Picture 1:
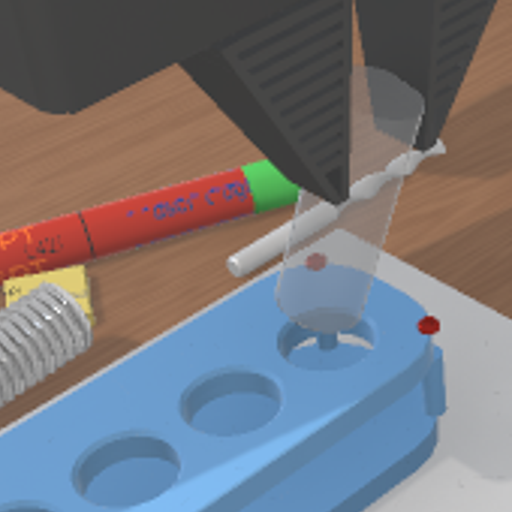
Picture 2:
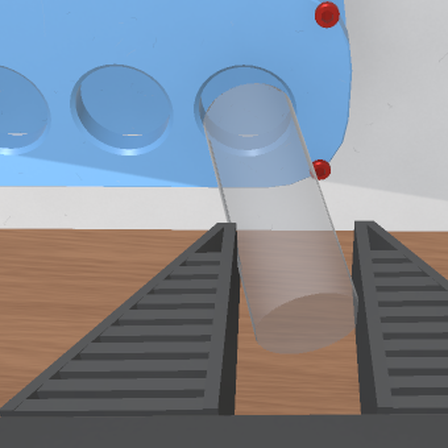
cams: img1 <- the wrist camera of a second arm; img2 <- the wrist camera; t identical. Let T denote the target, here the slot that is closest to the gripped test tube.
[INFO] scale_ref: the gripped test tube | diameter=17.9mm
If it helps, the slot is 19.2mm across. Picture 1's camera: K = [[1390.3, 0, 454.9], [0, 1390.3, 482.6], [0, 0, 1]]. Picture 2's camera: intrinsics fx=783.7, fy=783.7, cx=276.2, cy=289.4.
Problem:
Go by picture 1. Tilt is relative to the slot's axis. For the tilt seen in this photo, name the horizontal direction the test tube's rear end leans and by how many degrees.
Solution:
Right, 18.7°

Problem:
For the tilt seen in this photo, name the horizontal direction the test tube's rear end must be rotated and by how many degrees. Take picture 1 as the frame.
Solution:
Left, 18.7°

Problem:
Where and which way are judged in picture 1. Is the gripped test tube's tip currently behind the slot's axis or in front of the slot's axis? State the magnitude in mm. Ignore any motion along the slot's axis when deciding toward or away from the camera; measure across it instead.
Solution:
2.7 mm behind

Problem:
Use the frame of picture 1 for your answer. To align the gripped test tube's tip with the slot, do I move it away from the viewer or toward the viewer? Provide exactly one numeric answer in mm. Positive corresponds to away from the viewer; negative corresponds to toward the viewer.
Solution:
-2.7

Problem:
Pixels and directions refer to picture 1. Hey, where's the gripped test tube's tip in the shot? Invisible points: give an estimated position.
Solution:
x=317, y=306

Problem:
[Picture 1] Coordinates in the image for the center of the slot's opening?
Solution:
x=328, y=337

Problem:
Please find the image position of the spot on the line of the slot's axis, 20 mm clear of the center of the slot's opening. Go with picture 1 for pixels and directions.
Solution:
x=316, y=256

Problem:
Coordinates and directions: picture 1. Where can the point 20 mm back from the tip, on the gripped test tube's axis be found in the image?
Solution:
x=340, y=225

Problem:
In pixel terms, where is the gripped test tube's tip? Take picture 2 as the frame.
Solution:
x=247, y=115

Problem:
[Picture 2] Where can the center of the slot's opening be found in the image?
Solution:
x=245, y=112

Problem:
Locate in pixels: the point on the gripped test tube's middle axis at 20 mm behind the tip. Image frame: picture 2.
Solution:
x=269, y=191

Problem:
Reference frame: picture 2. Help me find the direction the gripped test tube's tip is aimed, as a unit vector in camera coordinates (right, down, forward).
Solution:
[-0.22, -0.81, 0.54]

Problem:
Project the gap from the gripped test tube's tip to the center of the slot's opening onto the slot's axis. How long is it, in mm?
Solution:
6.1 mm

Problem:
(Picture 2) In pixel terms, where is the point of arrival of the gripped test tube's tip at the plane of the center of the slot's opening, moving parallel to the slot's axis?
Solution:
x=248, y=100

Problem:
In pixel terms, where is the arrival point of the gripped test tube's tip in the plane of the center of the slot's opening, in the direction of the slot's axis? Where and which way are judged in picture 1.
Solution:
x=321, y=330
